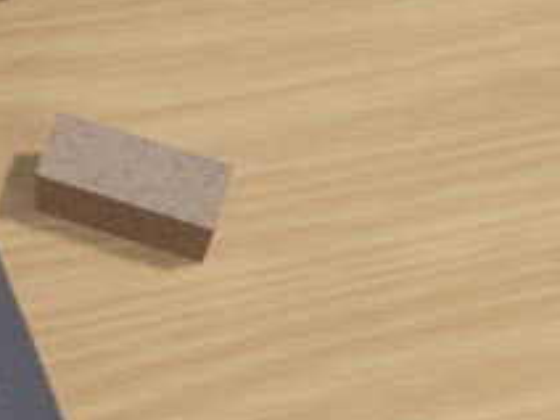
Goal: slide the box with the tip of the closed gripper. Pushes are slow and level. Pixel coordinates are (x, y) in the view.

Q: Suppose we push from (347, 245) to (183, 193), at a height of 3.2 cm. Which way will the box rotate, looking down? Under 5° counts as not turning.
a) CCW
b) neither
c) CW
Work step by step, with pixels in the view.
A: In the view, it goes mostly left.
The center of mass is at (131, 188). Projected to the push's height, it's at (133, 177).
The push's line passes through the center of mass.
Pushing left, through the center of mass, slides it with almost no turn.
Answer: b
